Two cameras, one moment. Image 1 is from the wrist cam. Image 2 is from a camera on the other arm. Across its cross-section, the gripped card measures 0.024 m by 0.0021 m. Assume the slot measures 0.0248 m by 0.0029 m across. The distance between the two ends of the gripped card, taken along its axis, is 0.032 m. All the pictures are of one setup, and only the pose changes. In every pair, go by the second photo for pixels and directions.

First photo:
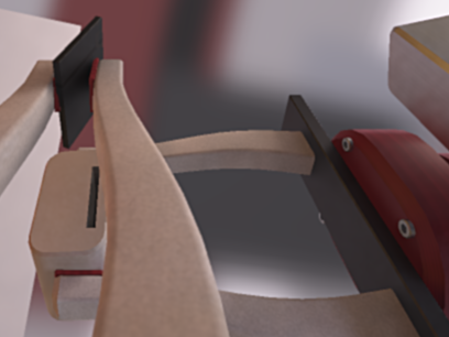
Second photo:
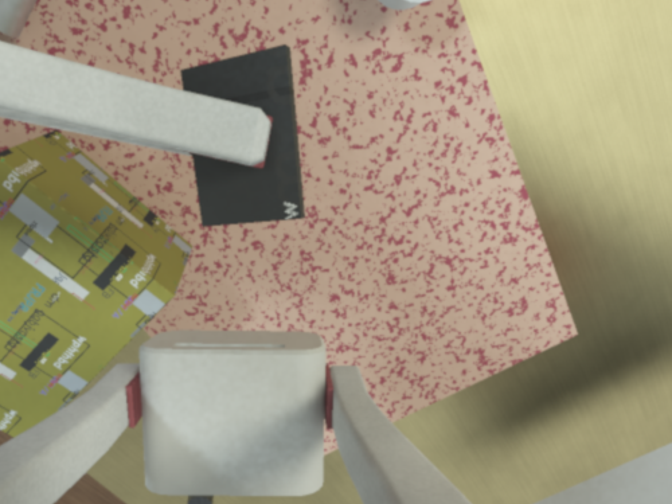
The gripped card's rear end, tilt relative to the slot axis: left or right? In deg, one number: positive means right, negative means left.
-6.5
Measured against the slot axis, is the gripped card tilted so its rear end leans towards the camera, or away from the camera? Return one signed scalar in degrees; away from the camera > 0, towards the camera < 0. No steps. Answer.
-4.0
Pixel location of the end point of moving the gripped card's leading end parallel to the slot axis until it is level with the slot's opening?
x=252, y=345
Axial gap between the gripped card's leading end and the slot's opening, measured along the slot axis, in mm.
27.0 mm

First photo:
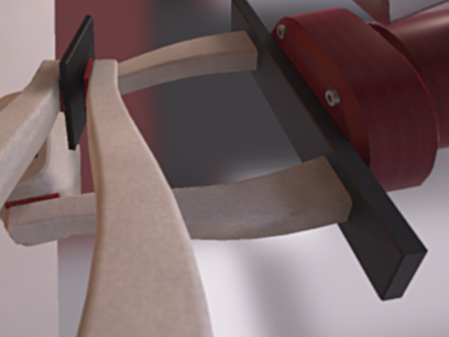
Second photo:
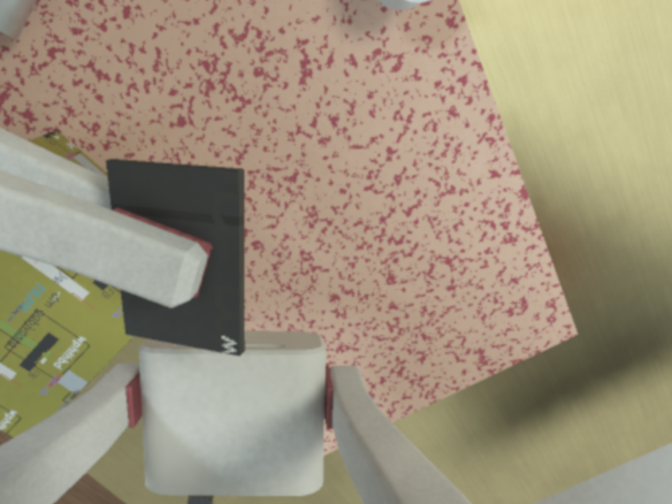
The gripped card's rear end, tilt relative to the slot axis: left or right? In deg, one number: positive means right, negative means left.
-0.8
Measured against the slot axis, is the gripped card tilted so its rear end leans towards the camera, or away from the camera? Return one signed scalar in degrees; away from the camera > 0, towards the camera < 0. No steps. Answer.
-13.9
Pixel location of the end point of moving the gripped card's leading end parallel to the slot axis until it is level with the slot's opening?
x=184, y=364
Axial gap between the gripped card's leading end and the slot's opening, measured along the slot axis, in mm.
4.1 mm
